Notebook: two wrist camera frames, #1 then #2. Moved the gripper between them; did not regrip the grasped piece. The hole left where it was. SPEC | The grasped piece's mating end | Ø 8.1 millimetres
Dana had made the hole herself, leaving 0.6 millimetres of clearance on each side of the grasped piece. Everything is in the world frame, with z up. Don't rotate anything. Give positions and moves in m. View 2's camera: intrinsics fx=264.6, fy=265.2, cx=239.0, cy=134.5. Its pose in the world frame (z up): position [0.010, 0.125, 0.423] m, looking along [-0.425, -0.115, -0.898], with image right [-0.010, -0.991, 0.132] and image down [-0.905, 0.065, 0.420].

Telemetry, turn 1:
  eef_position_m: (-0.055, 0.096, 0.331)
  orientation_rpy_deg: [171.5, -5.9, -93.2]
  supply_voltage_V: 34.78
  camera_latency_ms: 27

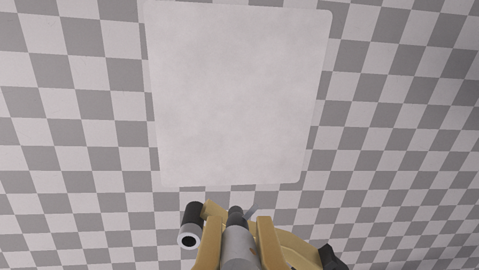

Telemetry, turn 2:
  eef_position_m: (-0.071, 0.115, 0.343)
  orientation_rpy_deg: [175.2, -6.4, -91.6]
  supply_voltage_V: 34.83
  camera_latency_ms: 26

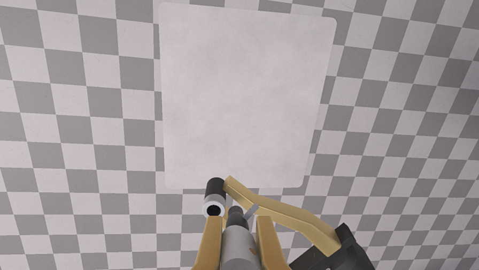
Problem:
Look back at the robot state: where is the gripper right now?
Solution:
(-0.071, 0.115, 0.343)
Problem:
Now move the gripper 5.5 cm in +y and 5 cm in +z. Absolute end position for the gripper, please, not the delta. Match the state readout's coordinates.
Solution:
(-0.071, 0.170, 0.393)
